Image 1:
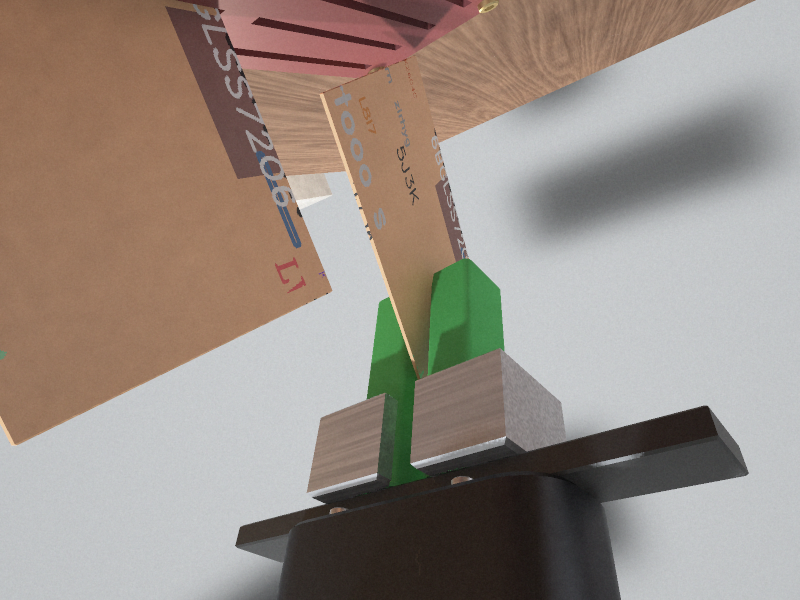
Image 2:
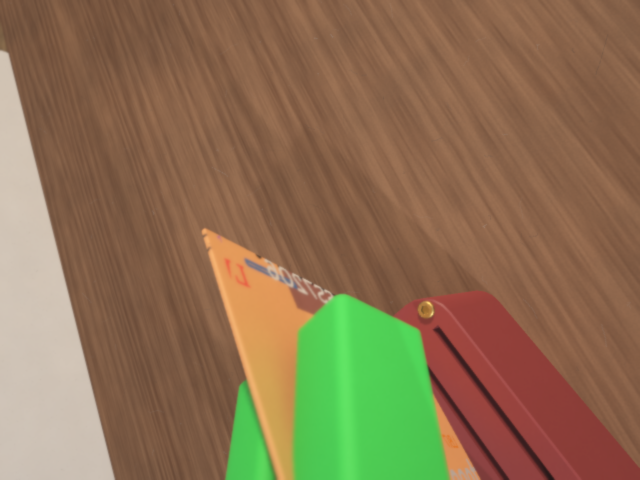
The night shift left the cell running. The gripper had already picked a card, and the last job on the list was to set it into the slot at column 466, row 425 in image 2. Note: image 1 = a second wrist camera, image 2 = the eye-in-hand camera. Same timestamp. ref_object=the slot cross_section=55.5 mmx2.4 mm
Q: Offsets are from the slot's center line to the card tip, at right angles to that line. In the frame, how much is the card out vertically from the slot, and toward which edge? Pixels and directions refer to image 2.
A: 7 mm, toward the top edge
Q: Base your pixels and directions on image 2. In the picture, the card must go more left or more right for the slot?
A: More right
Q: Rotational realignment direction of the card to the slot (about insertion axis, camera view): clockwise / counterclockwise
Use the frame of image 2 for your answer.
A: counterclockwise
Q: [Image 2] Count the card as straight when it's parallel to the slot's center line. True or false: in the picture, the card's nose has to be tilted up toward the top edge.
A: True
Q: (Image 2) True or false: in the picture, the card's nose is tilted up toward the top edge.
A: False
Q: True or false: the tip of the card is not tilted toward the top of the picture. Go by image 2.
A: True
